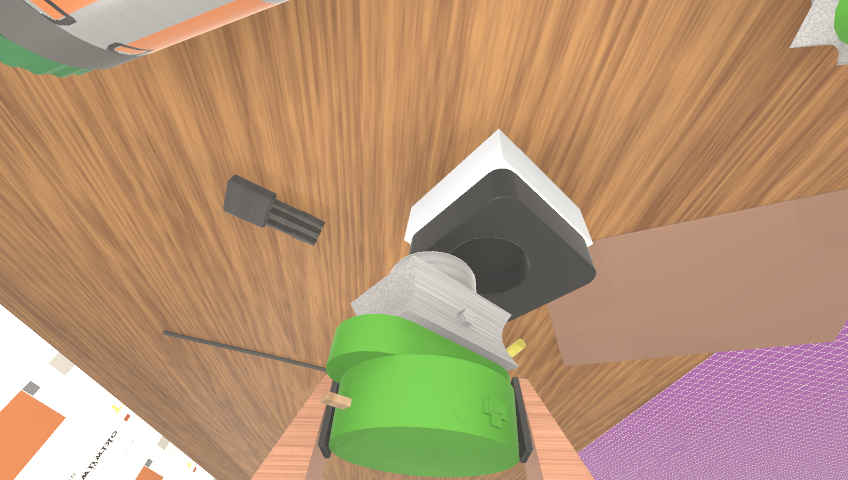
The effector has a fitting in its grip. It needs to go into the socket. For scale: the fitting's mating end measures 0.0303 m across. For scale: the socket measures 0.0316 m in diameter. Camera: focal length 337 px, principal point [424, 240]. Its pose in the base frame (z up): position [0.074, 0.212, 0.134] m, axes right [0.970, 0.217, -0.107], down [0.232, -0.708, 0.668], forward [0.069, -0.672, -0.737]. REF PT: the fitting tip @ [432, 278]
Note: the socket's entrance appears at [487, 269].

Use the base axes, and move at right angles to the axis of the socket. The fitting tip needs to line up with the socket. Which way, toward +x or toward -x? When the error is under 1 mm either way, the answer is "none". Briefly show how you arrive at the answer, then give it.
Move to the right ≈ 20.1 mm, along [0.96, 0.27, 0.00]
Move further from the camera ≈ 6.1 mm, along [0.27, -0.96, 0.00]
x: 20.1 × 0.96 + 6.1 × 0.27 = 20.9 mm
Final answer: +x
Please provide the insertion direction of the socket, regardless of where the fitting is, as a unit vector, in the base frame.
[0.00, 0.00, -1.00]
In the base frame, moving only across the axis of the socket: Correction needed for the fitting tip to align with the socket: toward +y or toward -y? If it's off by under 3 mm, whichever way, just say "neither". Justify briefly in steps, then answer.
Move to the right ≈ 20.1 mm, along [0.96, 0.27, 0.00]
Move further from the camera ≈ 6.1 mm, along [0.27, -0.96, 0.00]
y: 20.1 × 0.27 + 6.1 × -0.96 = -0.4 mm
Final answer: neither
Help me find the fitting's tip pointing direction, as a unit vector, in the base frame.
[-0.06, 0.04, -1.00]
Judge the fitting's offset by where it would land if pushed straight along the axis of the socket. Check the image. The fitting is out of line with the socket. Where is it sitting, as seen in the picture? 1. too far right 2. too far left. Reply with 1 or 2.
2
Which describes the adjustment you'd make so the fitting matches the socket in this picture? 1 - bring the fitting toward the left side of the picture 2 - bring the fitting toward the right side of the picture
2
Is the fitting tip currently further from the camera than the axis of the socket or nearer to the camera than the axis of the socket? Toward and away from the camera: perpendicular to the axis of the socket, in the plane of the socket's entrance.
Nearer
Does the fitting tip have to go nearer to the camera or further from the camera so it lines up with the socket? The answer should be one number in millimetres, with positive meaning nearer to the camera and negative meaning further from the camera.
-6.1
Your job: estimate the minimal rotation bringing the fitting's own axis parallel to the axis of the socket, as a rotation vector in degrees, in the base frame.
[-2, -3, 0]
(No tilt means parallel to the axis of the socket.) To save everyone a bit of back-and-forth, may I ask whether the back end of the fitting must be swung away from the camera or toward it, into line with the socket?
Toward
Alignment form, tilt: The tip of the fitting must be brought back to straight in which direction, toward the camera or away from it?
The tip must be brought back 3° away from the camera.
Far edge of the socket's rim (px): [484, 295]
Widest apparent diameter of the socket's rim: 83 px
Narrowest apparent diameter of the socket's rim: 56 px
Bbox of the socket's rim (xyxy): [446, 239, 530, 295]
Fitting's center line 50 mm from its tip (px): [424, 436]
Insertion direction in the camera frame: [0.11, -0.67, 0.74]
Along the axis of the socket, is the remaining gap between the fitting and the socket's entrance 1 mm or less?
No
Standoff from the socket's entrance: 11.3 mm
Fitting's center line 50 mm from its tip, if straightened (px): [414, 432]
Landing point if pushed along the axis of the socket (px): [434, 256]
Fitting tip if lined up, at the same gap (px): [488, 292]
